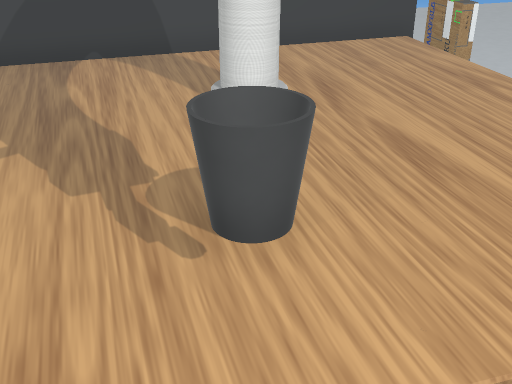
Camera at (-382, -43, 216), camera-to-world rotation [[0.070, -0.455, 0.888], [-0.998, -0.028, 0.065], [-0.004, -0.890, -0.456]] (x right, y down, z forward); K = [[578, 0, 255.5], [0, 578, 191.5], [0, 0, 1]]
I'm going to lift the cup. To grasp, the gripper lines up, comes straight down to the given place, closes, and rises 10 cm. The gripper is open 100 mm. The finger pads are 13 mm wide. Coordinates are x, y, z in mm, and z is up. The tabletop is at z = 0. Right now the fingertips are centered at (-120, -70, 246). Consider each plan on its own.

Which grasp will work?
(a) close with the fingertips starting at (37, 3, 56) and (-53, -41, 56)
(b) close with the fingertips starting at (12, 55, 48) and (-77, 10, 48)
(a)

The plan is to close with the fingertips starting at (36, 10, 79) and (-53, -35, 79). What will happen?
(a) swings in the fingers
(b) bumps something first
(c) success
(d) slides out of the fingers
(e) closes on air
c

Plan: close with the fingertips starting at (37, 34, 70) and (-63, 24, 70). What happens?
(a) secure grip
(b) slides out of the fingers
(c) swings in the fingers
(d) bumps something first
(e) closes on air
b

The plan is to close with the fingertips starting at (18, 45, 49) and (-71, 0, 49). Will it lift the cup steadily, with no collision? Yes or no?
No

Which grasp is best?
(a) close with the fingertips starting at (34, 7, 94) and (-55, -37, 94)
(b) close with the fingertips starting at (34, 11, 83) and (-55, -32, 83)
(b)

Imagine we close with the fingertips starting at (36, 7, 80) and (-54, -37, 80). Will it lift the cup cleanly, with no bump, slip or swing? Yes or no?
Yes

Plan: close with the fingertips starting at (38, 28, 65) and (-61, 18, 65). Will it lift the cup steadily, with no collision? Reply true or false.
false

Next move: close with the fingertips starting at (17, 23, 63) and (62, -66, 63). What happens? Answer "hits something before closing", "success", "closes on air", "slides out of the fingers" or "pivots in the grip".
hits something before closing

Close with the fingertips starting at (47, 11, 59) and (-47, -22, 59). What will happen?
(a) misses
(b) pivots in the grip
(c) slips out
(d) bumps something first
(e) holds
d
